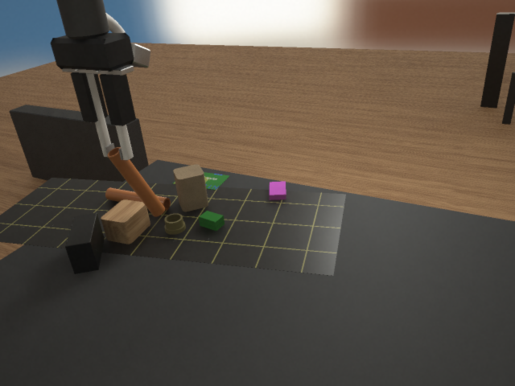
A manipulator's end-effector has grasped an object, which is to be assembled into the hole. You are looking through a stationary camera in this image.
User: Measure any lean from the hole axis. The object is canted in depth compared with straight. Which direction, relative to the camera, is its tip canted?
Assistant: Away from the camera
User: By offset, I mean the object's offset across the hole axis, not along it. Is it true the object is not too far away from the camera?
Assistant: No
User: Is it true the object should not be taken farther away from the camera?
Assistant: Yes
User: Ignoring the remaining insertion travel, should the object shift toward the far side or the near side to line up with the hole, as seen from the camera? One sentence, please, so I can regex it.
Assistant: It should shift toward the near side.
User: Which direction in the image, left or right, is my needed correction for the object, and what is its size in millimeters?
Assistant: Right, 18.3 mm
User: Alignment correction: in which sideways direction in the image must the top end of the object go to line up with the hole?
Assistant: Right
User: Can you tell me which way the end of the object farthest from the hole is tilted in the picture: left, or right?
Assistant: Left
